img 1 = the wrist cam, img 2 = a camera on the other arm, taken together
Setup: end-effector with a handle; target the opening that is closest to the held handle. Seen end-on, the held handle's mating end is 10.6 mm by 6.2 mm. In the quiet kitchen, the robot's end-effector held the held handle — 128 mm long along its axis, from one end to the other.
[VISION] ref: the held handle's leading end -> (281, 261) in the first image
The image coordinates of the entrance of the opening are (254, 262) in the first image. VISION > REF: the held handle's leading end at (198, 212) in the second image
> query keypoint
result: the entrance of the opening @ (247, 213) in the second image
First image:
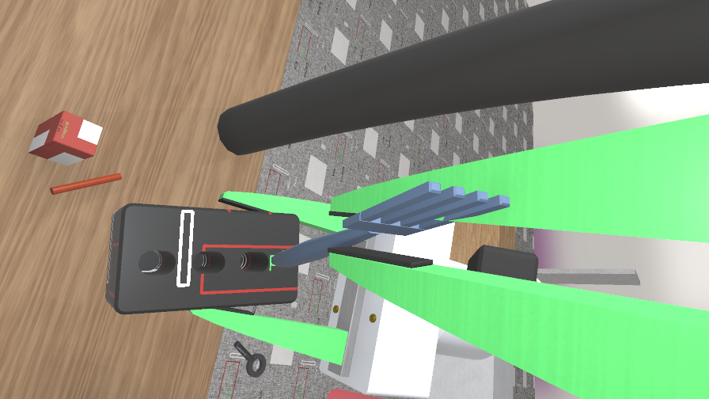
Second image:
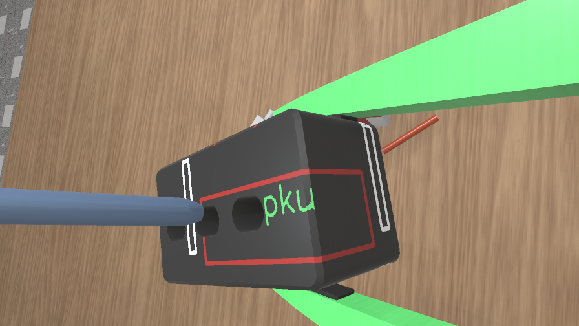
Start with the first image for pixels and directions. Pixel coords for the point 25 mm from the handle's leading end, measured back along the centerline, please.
(298, 255)
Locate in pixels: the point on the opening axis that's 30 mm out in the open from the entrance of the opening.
(282, 264)
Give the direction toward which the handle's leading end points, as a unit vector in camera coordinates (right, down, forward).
[-0.42, 0.22, 0.88]
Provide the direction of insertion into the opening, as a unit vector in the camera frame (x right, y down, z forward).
[-0.58, 0.09, 0.81]
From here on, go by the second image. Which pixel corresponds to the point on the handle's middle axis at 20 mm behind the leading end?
(102, 209)
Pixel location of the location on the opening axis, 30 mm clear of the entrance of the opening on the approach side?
(139, 224)
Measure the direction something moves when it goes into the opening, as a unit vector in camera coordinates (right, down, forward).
[0.70, 0.03, 0.71]
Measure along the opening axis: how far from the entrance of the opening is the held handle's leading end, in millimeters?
18 mm
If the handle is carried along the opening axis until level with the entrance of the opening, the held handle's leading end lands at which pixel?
(258, 207)
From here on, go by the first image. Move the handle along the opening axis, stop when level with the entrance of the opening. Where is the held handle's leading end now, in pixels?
(265, 260)
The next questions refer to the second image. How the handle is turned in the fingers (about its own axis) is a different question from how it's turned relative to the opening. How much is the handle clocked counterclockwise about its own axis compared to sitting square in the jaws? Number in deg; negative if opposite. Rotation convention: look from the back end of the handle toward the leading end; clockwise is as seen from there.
-7.3
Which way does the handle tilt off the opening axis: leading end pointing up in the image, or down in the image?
Down
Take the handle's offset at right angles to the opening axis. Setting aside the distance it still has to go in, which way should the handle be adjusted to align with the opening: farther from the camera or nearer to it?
Farther
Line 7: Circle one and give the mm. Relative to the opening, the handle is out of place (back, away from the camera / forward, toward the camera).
Forward, toward the camera, 5 mm
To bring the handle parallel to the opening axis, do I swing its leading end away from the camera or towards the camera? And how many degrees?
10.6° away
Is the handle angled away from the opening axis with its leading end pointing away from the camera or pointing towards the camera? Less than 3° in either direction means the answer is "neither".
Towards
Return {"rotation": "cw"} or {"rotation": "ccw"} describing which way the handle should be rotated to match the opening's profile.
{"rotation": "ccw"}
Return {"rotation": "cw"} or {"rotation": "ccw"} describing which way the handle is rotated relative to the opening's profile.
{"rotation": "cw"}
